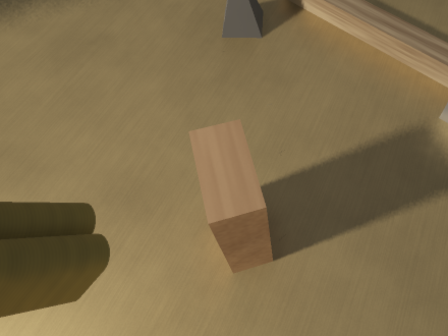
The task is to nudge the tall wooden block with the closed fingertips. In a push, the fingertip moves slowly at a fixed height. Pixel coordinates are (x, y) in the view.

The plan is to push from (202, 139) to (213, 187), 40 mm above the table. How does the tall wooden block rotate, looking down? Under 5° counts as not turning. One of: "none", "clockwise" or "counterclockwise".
counterclockwise
